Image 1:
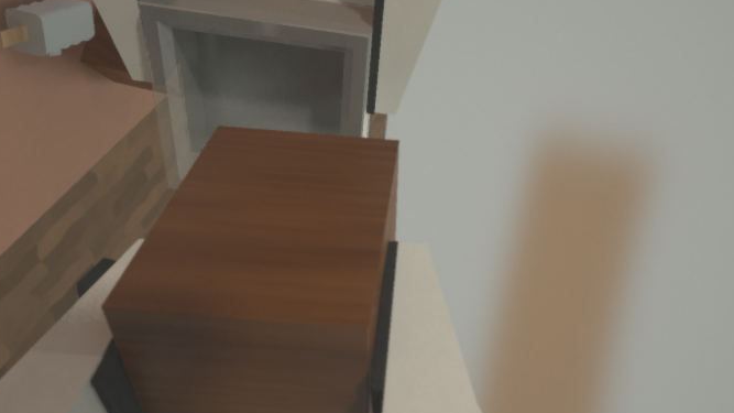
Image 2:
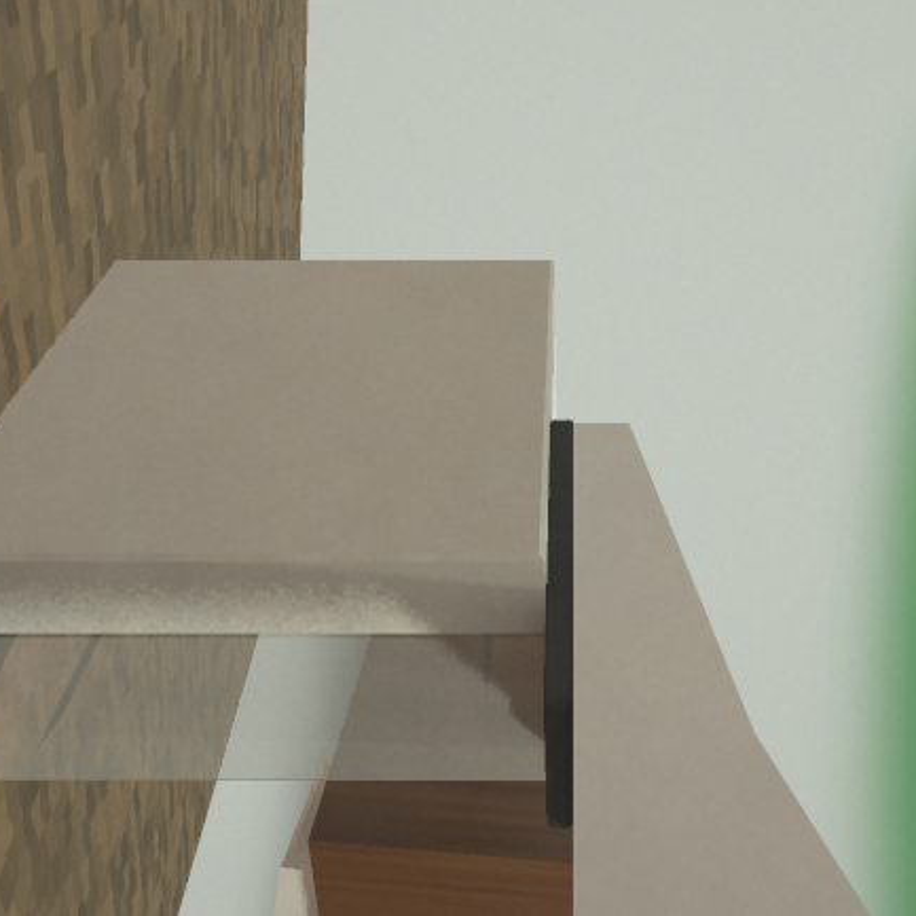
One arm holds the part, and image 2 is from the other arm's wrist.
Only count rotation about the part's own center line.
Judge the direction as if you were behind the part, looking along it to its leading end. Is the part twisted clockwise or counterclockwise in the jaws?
Clockwise
